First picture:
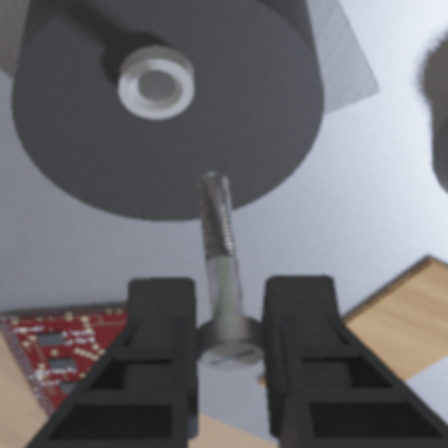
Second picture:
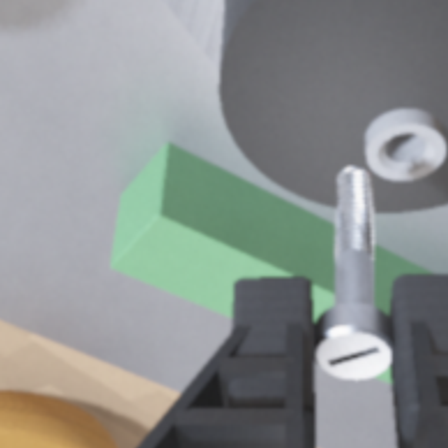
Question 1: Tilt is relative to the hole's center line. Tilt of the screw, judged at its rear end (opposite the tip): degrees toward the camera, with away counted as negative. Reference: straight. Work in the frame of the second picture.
6°

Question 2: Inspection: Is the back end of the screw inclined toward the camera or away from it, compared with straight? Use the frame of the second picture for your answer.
The back end is inclined 6° toward the camera.

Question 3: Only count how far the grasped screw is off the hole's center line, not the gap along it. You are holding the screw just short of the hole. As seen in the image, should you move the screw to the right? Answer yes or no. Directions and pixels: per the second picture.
Yes

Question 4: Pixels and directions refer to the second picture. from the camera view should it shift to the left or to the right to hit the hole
to the right

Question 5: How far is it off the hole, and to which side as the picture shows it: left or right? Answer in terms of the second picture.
7.7 mm to the left

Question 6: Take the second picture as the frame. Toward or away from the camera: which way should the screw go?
Away from the camera

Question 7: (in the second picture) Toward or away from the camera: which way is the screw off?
Toward the camera

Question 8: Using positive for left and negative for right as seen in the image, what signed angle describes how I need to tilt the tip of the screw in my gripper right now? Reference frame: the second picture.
3°

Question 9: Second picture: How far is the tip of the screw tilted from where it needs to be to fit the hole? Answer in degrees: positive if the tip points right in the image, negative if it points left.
+3°

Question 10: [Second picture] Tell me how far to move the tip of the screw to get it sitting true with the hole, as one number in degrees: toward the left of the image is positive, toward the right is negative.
3°
